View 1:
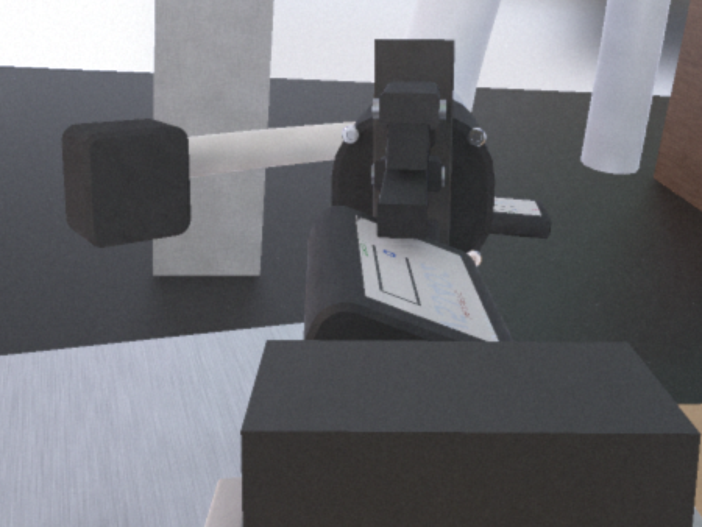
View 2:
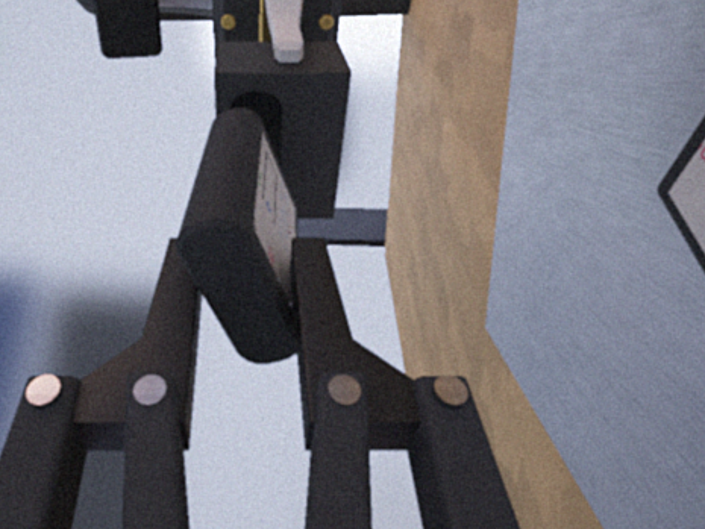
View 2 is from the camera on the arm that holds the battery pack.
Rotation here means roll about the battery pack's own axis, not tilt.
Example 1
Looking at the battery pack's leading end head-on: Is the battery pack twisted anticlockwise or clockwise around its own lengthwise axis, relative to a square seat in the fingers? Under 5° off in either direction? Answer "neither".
Clockwise
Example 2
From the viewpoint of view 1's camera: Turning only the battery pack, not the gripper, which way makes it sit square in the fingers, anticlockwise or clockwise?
Anticlockwise
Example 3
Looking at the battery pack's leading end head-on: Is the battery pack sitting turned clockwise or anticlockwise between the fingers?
Clockwise
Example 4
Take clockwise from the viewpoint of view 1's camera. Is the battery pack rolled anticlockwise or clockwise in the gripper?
Clockwise
